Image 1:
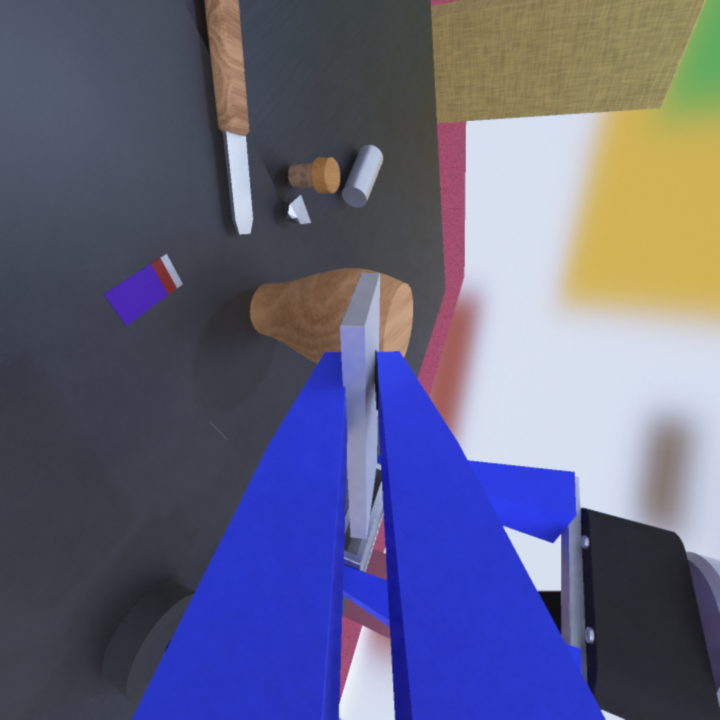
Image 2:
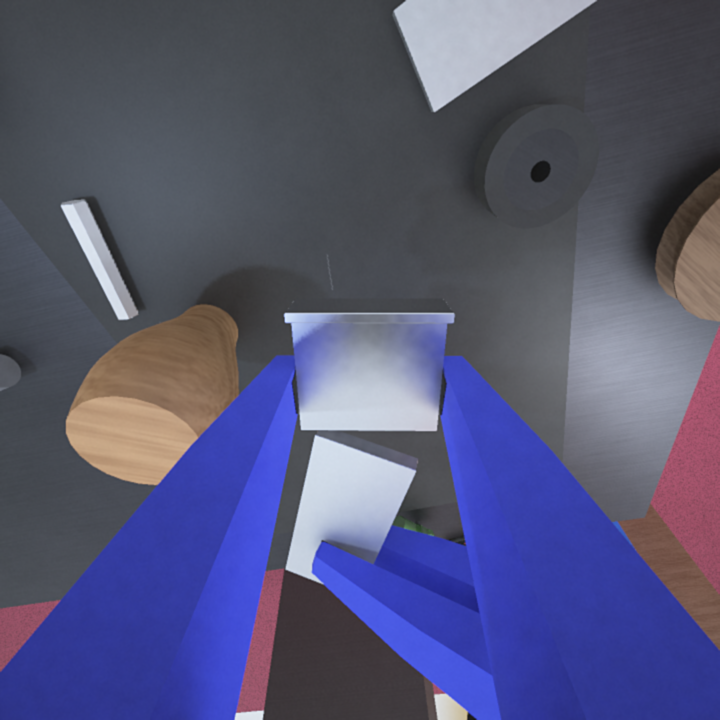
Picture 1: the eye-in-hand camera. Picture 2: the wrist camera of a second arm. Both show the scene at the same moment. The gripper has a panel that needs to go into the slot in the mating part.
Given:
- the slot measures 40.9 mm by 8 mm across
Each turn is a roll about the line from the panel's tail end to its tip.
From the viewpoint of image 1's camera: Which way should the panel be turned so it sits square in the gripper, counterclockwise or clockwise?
counterclockwise
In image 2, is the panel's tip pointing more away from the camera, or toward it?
toward
